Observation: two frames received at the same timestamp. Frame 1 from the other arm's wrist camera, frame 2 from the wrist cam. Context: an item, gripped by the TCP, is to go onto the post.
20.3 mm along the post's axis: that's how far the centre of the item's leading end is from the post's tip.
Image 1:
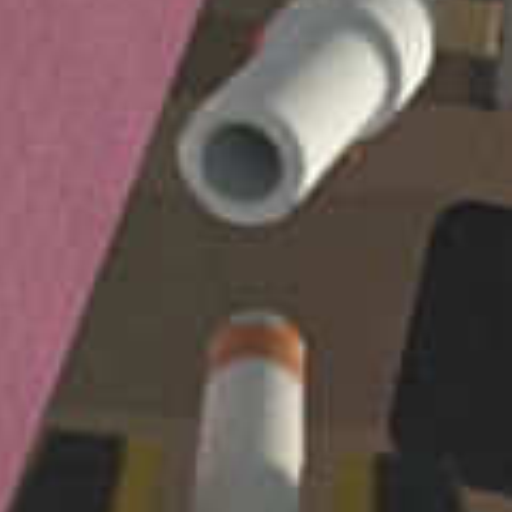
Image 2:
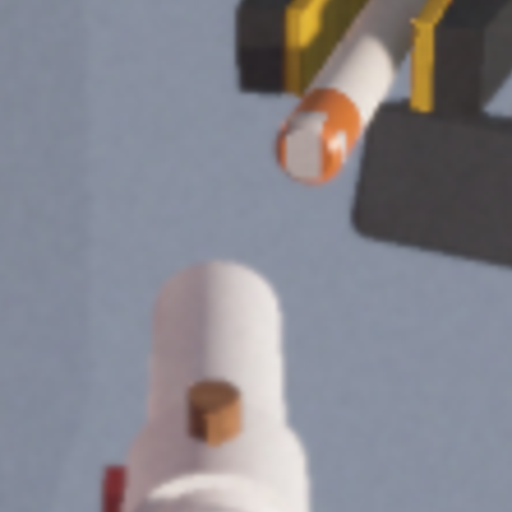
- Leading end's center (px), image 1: (241, 162)
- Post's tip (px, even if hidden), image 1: (257, 348)
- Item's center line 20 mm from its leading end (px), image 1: (319, 80)
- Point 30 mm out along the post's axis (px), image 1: (269, 186)
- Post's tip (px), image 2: (306, 155)
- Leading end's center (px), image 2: (215, 314)
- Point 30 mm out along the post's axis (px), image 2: (205, 312)
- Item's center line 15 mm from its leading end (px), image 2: (215, 414)
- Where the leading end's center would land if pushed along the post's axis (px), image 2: (281, 210)
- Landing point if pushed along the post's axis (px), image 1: (229, 270)

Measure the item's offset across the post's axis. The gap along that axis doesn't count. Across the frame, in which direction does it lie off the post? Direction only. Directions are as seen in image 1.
left

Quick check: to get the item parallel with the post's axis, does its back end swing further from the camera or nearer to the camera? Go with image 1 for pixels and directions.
Further

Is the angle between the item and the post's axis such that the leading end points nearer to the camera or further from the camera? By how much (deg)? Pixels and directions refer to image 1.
2° further

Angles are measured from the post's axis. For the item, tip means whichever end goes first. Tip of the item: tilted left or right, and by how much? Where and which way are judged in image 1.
Left by 18°

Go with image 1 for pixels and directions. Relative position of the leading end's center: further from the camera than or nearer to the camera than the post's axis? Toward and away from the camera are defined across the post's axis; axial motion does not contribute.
Nearer
